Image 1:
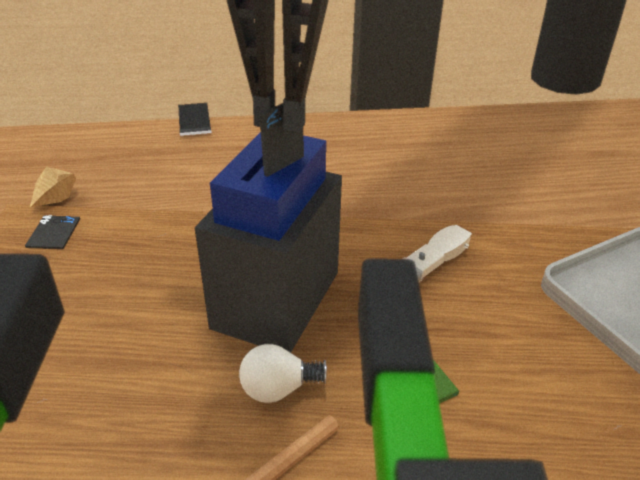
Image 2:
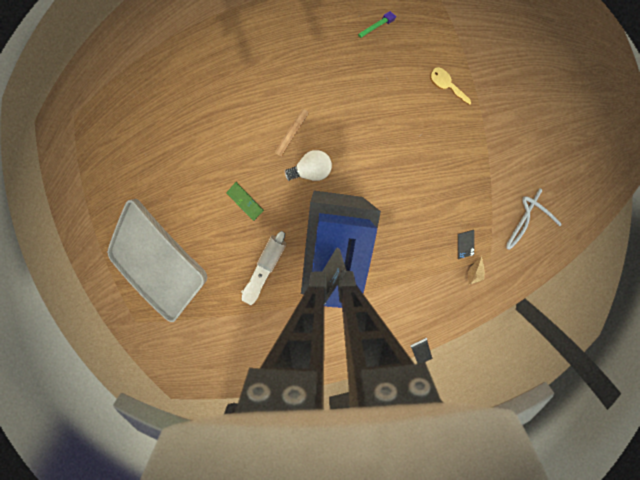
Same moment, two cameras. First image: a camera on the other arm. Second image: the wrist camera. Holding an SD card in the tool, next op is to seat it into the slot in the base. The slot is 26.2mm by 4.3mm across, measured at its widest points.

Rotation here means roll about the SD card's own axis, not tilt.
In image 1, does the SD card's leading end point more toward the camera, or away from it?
away
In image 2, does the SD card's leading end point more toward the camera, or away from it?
away
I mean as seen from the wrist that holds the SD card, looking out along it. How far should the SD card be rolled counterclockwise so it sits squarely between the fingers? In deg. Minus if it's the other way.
30
